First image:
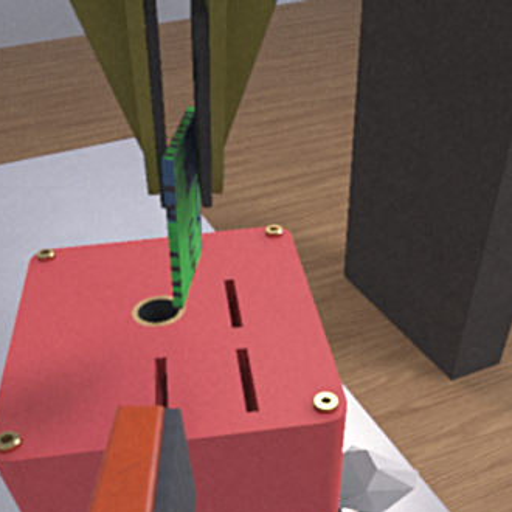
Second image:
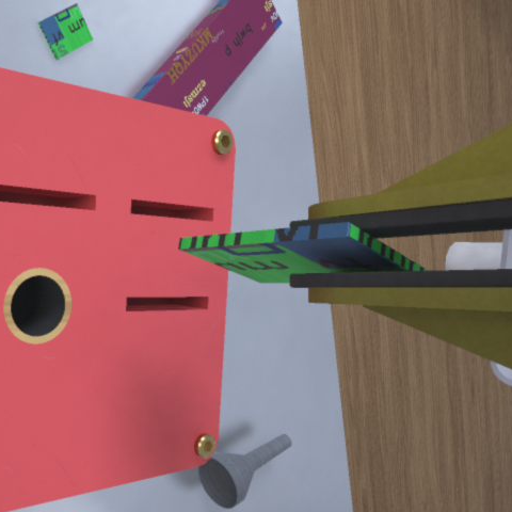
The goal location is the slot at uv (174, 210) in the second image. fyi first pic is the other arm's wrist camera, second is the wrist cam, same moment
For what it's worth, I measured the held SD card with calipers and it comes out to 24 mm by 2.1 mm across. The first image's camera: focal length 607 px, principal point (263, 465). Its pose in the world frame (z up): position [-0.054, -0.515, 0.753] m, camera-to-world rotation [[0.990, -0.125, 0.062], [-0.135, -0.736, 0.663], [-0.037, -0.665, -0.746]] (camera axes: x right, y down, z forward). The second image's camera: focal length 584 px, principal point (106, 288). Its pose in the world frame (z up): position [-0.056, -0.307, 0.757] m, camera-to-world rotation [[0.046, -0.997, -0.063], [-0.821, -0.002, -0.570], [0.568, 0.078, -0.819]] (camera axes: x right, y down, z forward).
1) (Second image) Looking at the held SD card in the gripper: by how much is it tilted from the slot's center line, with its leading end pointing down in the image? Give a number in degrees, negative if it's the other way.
+4
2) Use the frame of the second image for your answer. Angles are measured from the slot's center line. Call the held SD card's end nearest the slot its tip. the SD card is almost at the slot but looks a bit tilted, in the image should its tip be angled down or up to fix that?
its tip should be angled up.
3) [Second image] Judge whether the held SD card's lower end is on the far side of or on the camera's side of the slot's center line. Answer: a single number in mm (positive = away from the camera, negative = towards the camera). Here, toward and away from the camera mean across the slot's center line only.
-9.3
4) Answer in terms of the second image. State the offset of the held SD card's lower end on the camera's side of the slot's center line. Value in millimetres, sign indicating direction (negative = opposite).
+9.3
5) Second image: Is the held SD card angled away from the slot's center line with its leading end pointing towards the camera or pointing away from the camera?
towards
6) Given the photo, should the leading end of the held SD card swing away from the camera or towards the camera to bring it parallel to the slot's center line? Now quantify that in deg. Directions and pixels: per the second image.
4 degrees away
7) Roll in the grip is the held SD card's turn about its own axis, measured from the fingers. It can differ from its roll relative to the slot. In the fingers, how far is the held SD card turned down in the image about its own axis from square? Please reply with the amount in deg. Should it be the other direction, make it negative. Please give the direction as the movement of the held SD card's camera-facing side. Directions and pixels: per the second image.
-14
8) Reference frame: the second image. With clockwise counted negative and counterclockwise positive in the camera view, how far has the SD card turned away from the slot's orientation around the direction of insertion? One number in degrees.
-14°
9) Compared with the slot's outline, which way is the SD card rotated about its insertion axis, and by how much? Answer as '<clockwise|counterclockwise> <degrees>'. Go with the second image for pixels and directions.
clockwise 14
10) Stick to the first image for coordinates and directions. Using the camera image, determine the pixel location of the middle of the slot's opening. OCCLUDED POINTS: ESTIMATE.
(246, 378)
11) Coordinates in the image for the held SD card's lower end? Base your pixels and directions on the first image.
(188, 277)
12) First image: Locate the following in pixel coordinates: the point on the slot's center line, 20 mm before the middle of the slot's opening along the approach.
(241, 310)
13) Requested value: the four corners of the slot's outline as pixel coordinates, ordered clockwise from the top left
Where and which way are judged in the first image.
(235, 348), (247, 347), (259, 411), (246, 413)
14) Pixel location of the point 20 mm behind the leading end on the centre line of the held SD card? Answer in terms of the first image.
(184, 193)
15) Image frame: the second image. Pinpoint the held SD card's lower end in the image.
(221, 261)
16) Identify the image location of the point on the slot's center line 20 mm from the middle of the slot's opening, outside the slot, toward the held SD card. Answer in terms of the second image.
(239, 207)
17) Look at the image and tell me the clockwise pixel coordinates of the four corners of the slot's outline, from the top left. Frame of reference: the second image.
(131, 199), (213, 208), (212, 221), (130, 213)
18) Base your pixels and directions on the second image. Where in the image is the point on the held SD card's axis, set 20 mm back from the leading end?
(317, 257)
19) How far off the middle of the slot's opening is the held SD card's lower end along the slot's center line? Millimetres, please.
24.5 mm
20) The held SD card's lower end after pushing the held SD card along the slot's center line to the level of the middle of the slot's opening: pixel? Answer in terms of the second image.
(142, 257)
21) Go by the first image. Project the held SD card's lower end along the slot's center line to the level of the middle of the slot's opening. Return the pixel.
(200, 361)
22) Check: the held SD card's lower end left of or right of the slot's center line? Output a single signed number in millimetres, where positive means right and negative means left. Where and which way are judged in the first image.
-11.2
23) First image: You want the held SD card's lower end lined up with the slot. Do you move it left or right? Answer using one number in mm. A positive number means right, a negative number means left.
+11.2
